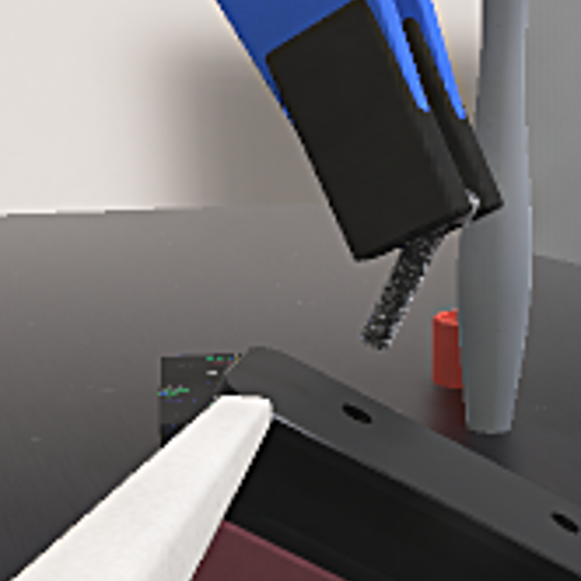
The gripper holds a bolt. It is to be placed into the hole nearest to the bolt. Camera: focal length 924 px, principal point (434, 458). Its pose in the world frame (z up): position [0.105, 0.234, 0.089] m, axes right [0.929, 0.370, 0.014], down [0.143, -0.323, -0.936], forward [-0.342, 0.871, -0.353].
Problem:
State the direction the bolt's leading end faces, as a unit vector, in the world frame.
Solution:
[-0.44, -0.08, -0.90]

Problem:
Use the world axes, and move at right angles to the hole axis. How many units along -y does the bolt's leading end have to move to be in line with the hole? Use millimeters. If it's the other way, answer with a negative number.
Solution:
-1.5

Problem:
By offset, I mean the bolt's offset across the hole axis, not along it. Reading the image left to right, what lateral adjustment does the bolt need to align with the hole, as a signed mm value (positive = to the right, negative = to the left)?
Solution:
+2.9 mm

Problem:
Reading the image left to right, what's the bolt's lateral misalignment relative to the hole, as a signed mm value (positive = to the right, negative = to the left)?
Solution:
-2.9 mm

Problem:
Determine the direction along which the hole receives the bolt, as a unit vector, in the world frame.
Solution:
[-0.43, -0.14, -0.89]

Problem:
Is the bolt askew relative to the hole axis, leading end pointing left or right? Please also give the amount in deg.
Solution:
right, 1°

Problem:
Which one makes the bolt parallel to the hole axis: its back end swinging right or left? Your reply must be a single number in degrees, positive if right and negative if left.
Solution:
1

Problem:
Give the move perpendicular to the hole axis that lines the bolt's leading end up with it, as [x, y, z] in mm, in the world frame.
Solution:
[2.2, 1.5, -1.3]

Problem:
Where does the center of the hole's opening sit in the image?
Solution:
(357, 414)

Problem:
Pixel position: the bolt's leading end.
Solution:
(373, 342)

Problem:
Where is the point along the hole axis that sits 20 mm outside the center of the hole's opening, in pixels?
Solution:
(413, 306)

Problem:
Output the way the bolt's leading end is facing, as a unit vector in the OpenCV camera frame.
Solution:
[-0.45, 0.80, 0.39]

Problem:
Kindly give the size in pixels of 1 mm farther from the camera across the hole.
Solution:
2.1

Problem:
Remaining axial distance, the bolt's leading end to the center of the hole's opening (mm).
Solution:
12.0 mm

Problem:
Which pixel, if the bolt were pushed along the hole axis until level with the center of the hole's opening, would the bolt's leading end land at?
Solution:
(340, 406)

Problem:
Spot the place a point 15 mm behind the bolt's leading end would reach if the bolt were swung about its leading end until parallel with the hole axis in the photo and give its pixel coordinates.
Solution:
(417, 257)
